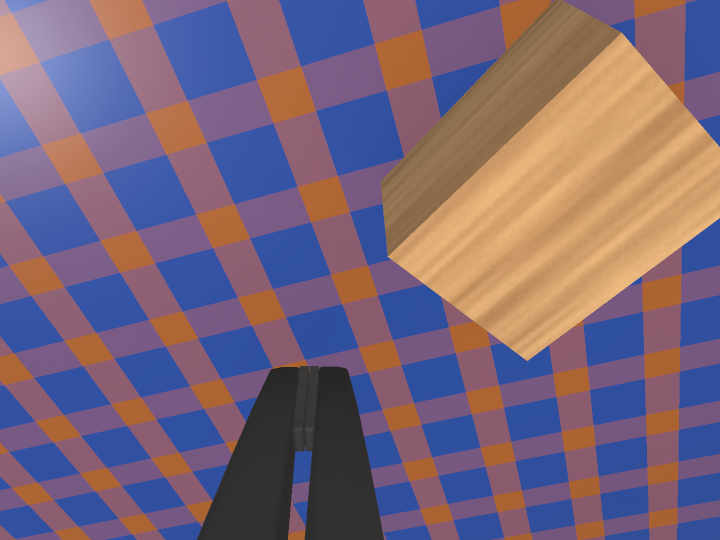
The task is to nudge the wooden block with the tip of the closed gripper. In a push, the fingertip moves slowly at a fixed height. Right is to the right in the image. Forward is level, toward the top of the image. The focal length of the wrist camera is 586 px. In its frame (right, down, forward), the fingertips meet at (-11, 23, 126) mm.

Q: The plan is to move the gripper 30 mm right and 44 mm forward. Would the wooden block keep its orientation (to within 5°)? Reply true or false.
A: false
